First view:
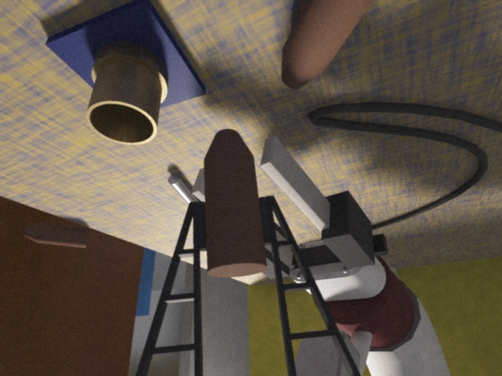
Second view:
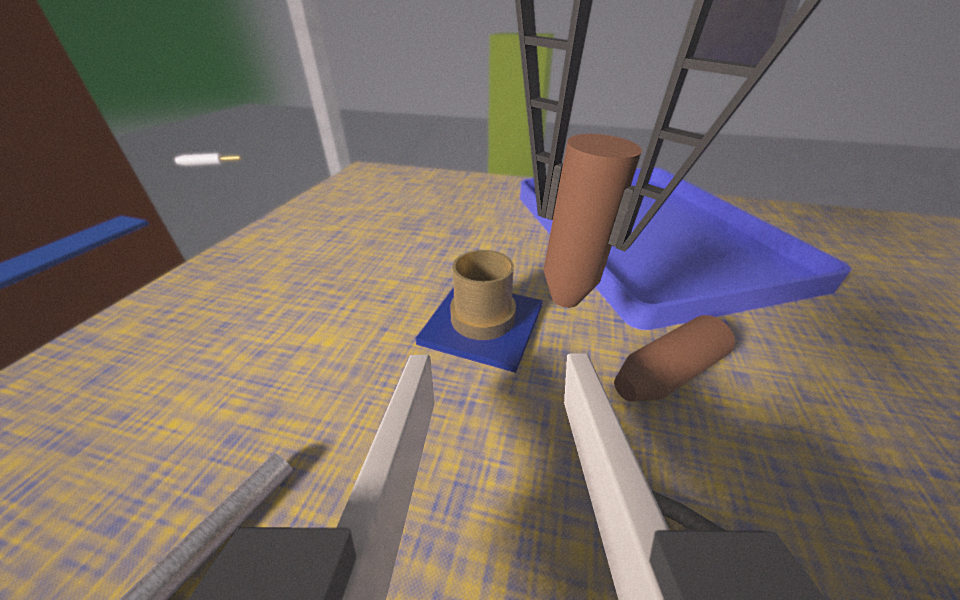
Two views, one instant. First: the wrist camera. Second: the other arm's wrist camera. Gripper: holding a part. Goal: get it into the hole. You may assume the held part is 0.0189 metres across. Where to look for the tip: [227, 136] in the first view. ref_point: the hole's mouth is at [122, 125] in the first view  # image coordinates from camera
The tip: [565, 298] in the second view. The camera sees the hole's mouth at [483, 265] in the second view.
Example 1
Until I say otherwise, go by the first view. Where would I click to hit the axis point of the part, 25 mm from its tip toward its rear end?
[231, 193]
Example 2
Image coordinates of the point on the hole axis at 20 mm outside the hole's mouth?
[113, 169]
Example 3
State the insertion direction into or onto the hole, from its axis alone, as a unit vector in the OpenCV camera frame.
[-0.03, -0.89, 0.45]
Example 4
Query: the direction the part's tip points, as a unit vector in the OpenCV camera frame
[-0.09, -0.89, 0.44]
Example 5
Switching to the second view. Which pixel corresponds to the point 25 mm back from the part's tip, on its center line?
[581, 236]
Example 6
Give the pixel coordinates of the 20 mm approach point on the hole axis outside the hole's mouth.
[483, 221]
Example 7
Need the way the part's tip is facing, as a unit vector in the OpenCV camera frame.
[-0.05, 0.77, 0.64]
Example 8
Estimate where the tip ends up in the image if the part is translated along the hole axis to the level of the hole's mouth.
[564, 308]
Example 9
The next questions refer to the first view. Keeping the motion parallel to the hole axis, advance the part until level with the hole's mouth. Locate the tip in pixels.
[227, 127]
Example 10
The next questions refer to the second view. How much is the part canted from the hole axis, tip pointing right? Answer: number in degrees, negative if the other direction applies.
-3
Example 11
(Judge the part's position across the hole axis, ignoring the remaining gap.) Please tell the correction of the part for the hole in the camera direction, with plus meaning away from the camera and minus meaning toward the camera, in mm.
+24 mm
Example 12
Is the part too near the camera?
Yes
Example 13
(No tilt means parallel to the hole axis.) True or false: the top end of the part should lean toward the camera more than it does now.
False
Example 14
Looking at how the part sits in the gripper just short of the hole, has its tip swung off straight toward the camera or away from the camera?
Its tip has swung 2° away from the camera.
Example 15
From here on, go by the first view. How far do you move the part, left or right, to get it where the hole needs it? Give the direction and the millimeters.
39 mm left
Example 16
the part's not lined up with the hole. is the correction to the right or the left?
to the left
